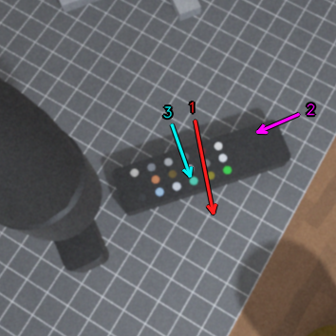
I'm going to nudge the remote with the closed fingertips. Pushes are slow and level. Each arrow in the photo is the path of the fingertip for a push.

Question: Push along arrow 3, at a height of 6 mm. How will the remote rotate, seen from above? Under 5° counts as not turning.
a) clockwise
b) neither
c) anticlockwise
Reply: c
